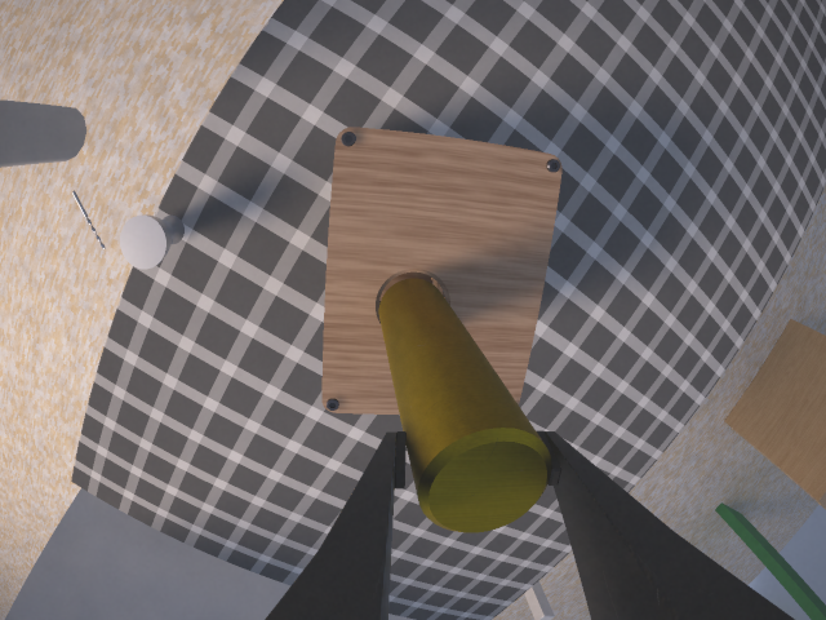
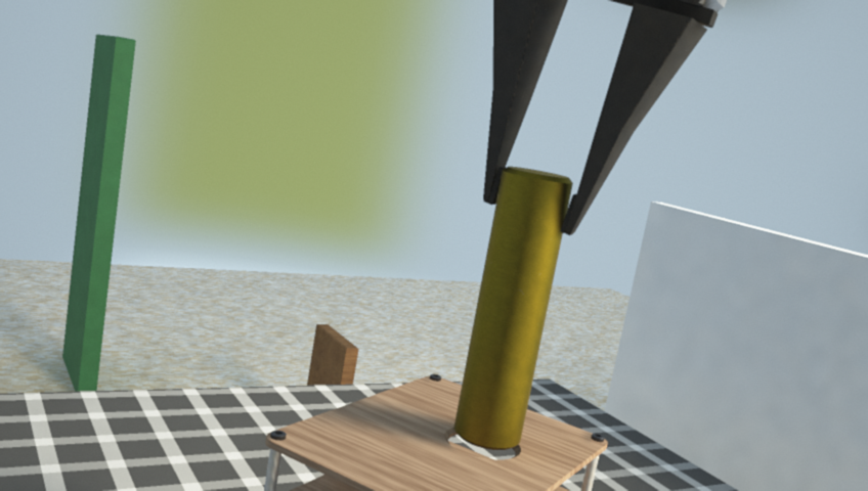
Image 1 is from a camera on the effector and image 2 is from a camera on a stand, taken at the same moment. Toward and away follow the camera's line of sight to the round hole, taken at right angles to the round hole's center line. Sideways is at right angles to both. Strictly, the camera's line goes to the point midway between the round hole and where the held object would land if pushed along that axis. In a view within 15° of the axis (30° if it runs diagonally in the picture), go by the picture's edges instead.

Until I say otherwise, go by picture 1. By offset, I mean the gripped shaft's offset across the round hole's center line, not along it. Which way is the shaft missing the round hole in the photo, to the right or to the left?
It's missing it to the left.
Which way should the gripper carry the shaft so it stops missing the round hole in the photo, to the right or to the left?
It should carry it to the right.
